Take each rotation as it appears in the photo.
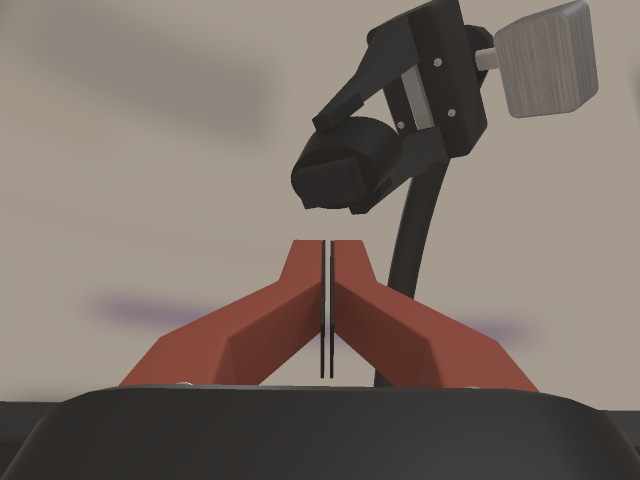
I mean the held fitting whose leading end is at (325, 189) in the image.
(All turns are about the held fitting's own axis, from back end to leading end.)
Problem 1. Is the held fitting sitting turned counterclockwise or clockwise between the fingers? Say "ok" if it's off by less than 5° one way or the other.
ok
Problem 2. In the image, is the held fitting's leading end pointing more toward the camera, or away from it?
toward
